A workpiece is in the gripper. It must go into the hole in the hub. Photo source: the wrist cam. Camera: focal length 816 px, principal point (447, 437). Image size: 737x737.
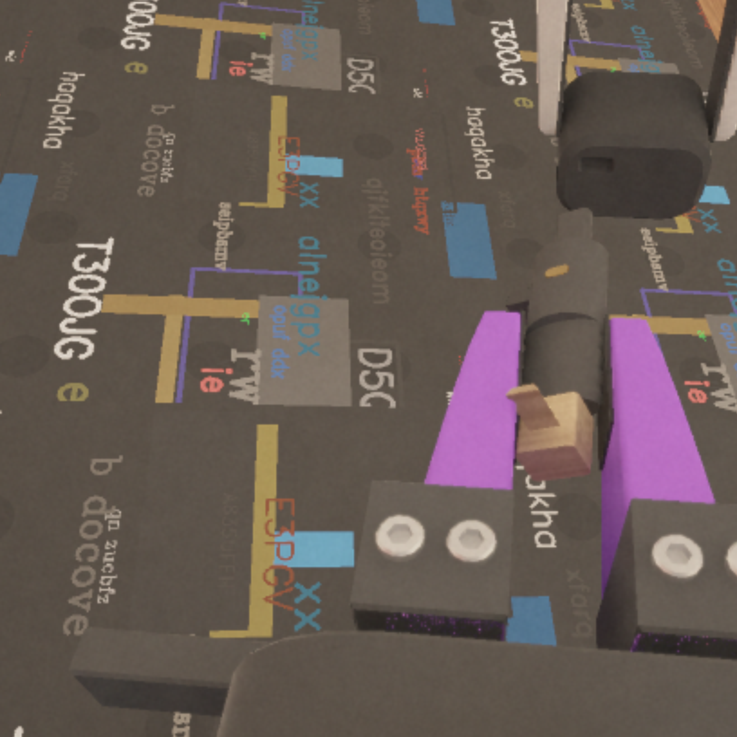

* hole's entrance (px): (596, 165)
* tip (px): (575, 216)
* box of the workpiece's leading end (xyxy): [557, 207, 592, 225]
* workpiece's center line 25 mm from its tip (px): (566, 316)
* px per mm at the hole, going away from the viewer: 4.3
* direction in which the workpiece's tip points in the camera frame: [0.15, -0.82, 0.56]
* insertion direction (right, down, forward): [0.09, -0.84, 0.54]
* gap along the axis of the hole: 13 mm
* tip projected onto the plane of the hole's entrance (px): (575, 168)

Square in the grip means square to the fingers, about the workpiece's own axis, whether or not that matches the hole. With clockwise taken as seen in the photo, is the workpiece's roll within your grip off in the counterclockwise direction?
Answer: Yes

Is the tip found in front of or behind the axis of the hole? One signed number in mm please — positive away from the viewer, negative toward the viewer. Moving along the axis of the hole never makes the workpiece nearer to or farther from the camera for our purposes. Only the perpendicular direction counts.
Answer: 0

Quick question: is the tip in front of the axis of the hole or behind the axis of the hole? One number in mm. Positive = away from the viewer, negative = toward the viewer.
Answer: 0

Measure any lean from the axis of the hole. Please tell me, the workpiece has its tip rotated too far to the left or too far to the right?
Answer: Too far to the right.

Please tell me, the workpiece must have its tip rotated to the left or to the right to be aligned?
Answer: To the left.

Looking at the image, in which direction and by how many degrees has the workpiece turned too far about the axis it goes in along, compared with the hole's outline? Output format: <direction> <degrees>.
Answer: counterclockwise 26

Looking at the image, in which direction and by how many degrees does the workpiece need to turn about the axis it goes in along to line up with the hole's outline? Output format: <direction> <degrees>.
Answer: clockwise 26

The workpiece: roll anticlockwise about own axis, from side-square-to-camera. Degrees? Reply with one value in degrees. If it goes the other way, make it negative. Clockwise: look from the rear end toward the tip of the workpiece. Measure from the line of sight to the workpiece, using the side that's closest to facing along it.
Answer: 24

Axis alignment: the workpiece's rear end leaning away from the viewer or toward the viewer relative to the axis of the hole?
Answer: toward

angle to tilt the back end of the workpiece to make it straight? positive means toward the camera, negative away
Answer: -2°

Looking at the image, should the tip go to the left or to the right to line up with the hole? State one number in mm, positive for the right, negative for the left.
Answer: 4
